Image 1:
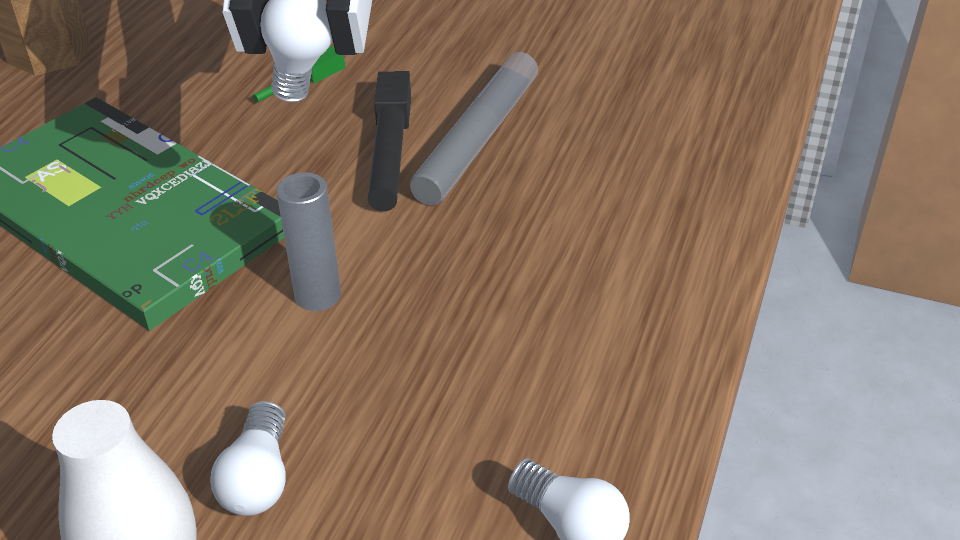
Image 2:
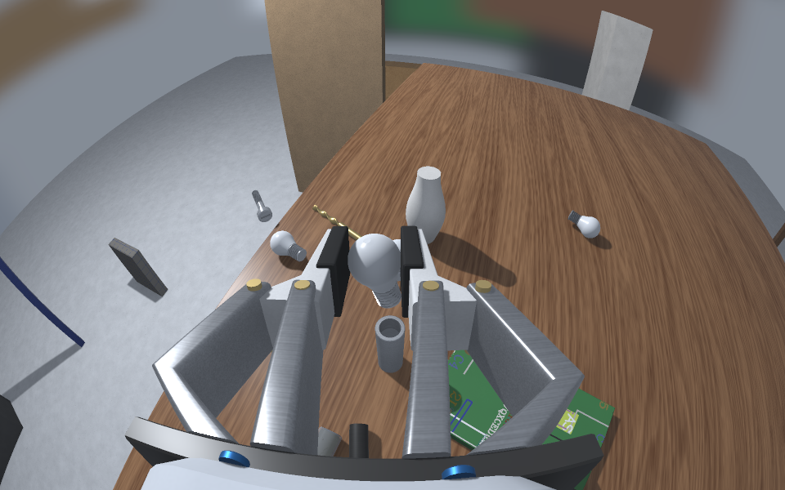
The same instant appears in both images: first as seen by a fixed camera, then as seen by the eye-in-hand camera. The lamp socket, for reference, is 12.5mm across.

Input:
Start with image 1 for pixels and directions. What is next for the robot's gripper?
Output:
Swing the gripped bulb's tail end 12° left and 9° farther from the camera, pivoting on its leading end. Shift the gripped bulb 1 mm left and 4 mm closer to the camera. Then push it straight in.
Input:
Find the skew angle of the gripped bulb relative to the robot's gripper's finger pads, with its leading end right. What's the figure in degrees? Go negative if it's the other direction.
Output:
-14
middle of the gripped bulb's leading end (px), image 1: (289, 90)
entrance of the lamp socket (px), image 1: (301, 187)
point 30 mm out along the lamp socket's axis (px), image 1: (290, 112)
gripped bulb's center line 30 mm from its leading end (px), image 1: (299, 13)
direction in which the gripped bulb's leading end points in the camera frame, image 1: [-0.22, 0.65, 0.73]
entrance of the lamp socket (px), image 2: (390, 327)
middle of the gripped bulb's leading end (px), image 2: (389, 298)
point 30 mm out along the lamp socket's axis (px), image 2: (389, 298)
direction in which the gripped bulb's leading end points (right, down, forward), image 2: [0.24, 0.73, 0.64]
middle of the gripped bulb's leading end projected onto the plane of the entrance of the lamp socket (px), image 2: (390, 334)
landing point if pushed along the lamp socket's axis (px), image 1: (303, 180)
